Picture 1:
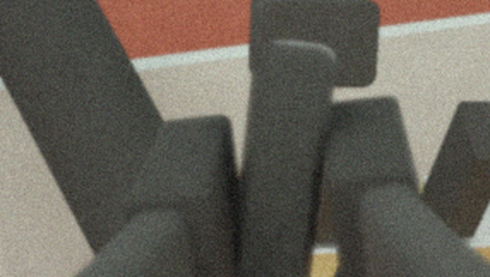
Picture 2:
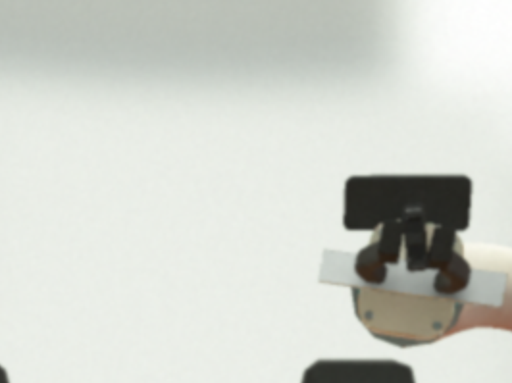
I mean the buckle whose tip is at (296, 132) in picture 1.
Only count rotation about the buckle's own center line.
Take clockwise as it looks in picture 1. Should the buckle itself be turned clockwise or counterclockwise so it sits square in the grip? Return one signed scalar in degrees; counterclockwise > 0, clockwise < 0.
13
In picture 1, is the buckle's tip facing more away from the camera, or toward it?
Away
